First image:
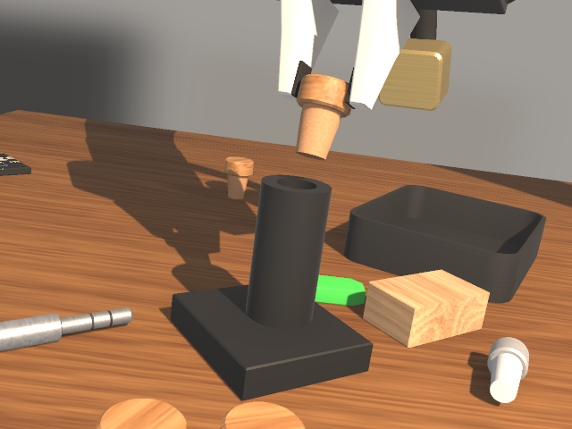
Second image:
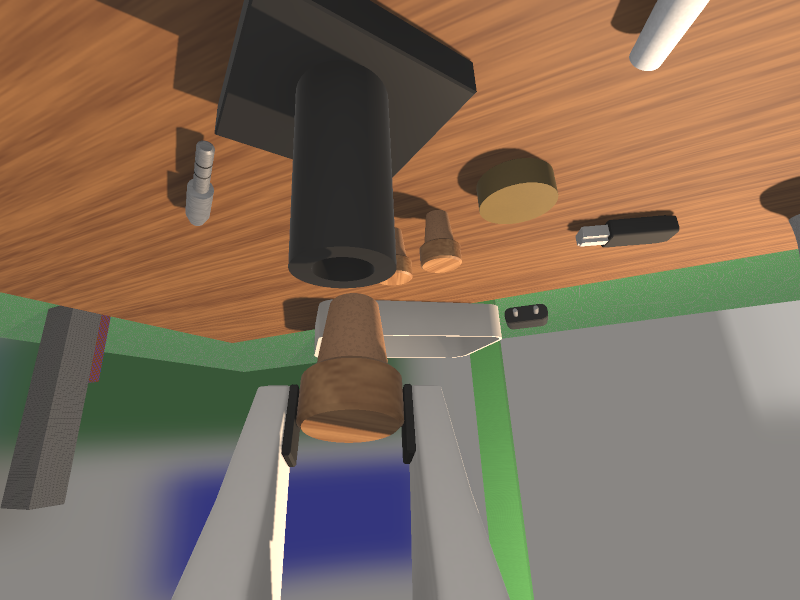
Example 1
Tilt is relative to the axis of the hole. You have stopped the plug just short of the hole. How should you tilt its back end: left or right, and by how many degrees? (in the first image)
Left, 7°

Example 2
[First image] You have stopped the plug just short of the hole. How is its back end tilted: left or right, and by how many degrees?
Right, 7°

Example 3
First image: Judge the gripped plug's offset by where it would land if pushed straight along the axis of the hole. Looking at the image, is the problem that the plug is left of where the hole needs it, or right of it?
It's right of it.

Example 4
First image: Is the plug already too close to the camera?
No

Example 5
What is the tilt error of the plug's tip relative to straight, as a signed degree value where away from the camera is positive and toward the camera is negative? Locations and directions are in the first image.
-17°

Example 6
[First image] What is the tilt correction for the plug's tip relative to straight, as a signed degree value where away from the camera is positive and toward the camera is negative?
+17°

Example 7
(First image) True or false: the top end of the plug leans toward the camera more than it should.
False
